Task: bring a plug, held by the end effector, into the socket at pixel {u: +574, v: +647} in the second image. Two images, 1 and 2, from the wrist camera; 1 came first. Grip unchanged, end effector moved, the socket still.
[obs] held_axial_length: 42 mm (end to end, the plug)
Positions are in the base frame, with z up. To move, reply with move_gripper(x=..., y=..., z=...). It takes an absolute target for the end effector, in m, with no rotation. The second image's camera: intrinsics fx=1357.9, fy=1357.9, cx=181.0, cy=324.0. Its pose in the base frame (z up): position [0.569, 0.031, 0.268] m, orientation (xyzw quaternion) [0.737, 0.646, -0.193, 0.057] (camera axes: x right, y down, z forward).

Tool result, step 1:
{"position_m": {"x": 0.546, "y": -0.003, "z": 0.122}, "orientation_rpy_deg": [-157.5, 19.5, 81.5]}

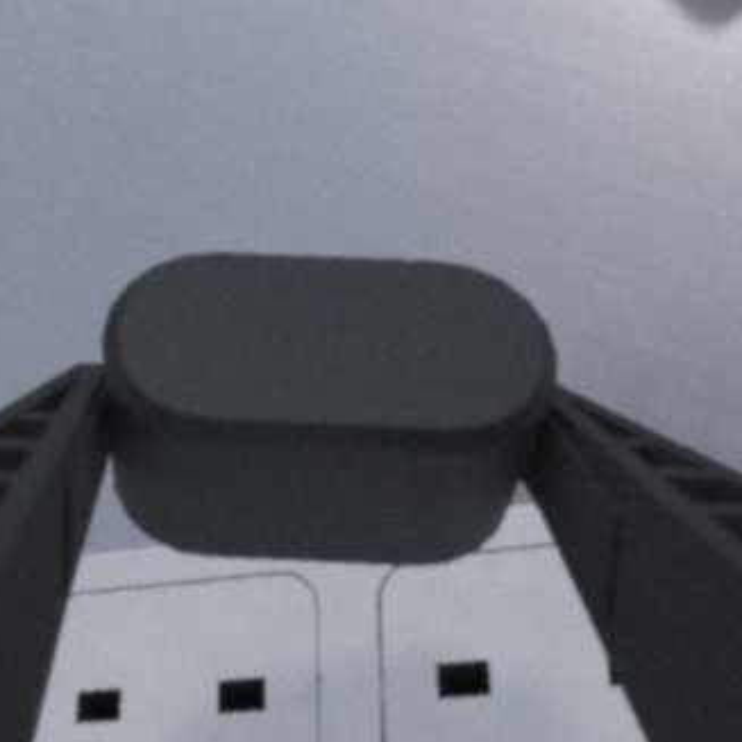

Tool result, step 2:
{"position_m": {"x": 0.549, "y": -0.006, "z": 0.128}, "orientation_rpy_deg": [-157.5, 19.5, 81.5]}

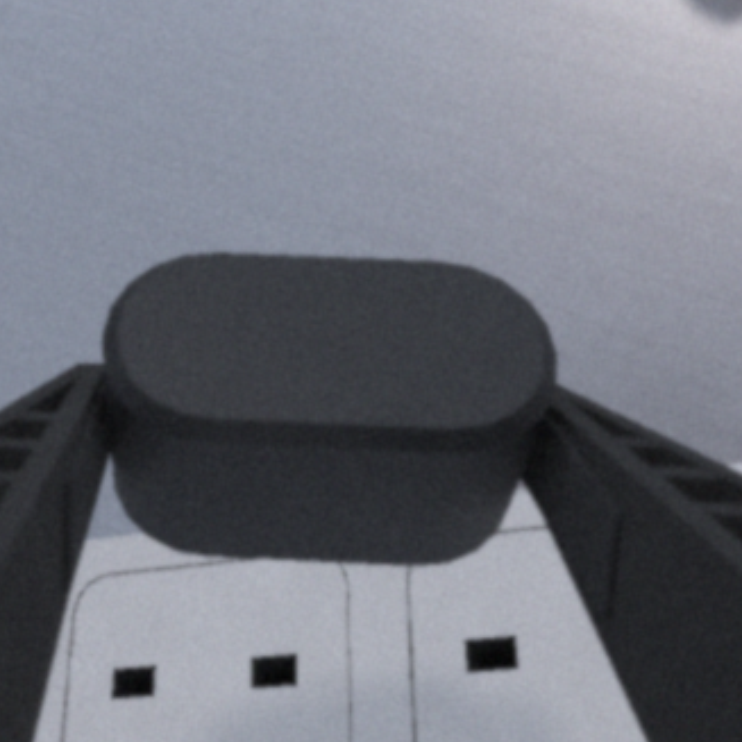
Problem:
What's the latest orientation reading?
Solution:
[-157.5, 19.5, 81.5]
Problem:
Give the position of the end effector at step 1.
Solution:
{"x": 0.546, "y": -0.003, "z": 0.122}
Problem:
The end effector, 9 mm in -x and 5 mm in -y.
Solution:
move_gripper(x=0.540, y=-0.011, z=0.128)
